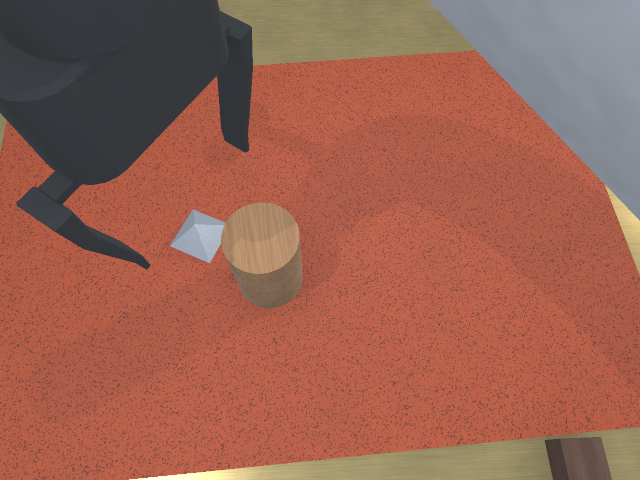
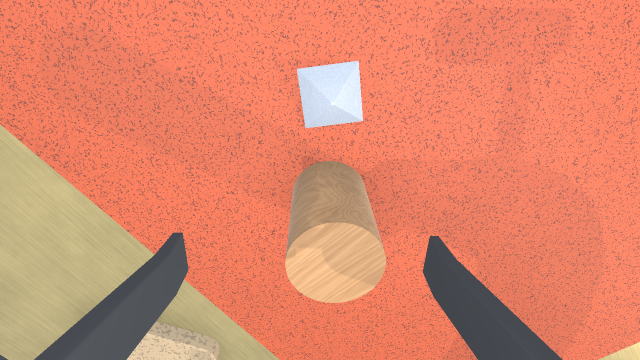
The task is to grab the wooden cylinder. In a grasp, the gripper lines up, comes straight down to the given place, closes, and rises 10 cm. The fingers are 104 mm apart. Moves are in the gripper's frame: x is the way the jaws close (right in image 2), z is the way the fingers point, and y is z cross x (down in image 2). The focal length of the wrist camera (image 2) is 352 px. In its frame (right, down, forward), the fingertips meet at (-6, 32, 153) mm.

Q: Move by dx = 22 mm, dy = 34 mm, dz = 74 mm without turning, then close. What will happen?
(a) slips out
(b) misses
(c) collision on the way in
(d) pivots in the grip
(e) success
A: e

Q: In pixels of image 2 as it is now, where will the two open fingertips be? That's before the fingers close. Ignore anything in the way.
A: (262, 225) and (417, 227)

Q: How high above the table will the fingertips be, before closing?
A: 61 mm

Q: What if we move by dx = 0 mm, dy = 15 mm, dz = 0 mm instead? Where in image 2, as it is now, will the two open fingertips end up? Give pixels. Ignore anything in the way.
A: (190, 278) and (420, 280)

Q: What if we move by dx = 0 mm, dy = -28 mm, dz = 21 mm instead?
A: (192, 171) and (422, 176)

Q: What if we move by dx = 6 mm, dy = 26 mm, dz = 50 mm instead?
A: (229, 235) and (404, 237)

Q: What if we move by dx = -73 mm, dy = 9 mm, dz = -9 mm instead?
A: (1, 282) and (256, 284)
